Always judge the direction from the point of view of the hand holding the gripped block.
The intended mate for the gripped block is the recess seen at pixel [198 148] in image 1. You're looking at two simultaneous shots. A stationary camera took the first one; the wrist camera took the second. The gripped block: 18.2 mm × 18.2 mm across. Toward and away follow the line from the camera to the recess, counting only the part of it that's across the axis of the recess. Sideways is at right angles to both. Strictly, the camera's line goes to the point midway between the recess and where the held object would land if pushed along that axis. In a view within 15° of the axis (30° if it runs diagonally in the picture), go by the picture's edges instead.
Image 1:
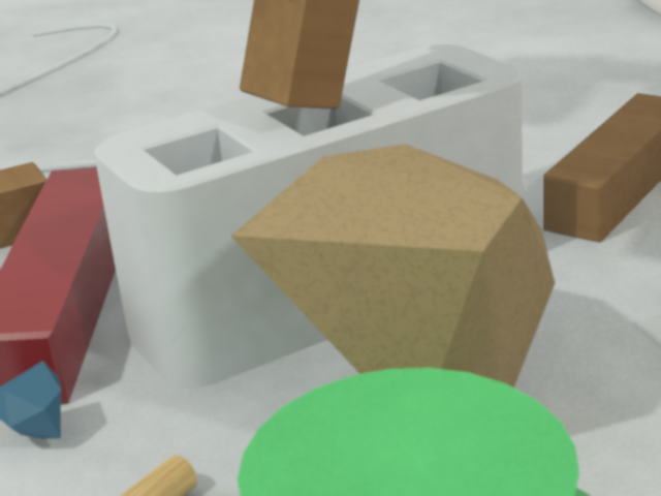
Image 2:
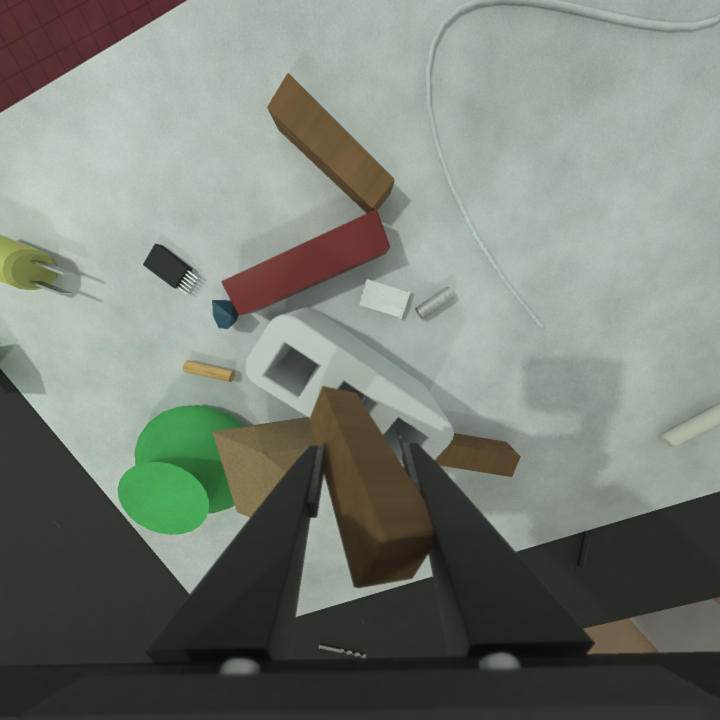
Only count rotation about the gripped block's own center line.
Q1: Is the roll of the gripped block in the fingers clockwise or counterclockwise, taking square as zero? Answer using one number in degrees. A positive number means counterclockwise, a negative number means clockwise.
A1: -25

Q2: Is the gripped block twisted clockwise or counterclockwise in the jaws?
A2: clockwise
